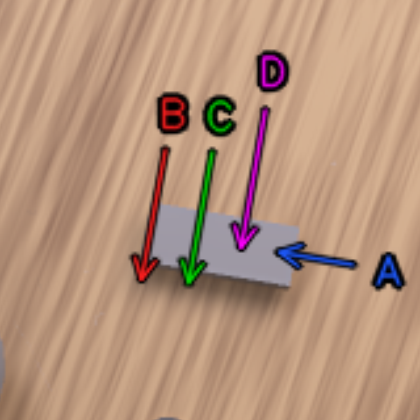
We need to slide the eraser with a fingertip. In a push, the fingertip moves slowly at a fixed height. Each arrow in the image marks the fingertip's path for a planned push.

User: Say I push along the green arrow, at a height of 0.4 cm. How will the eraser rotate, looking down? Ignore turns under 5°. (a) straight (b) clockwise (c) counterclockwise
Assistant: c
